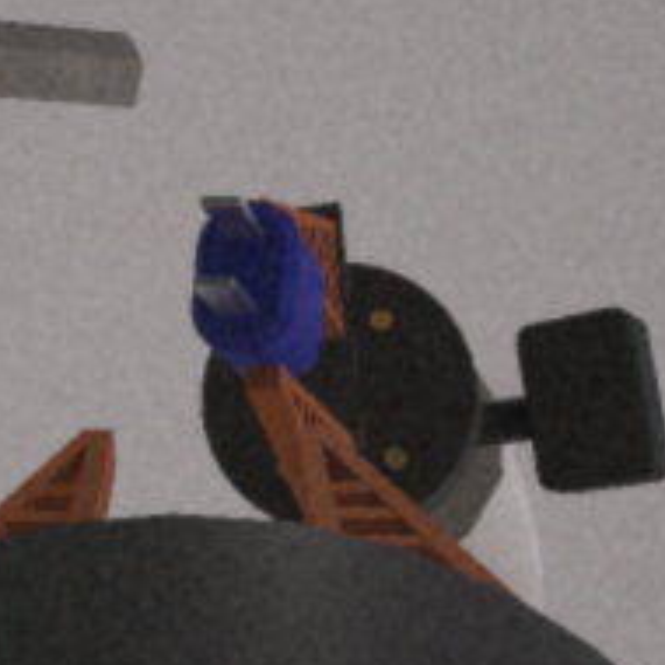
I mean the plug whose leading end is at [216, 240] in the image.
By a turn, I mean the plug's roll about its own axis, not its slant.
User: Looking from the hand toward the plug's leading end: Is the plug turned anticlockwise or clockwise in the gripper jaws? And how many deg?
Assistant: 9° anticlockwise
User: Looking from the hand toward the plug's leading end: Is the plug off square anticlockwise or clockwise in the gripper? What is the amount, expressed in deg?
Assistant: 9° anticlockwise
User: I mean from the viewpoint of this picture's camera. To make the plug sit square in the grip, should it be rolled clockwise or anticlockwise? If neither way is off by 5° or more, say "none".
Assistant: anticlockwise
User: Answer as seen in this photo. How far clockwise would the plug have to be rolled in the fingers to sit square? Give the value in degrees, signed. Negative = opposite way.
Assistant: -9
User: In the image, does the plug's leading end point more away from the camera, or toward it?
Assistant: toward
